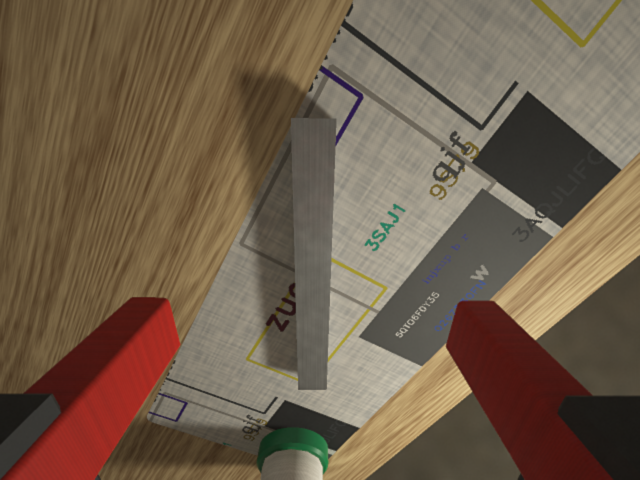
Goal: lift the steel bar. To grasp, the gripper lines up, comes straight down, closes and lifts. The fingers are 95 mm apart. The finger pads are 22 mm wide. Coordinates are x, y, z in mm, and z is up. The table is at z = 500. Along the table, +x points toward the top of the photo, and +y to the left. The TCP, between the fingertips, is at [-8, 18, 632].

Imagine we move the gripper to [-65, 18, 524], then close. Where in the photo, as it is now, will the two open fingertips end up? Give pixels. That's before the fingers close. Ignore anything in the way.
[257, 287] and [372, 288]

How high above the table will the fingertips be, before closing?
24 mm

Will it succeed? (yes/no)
no
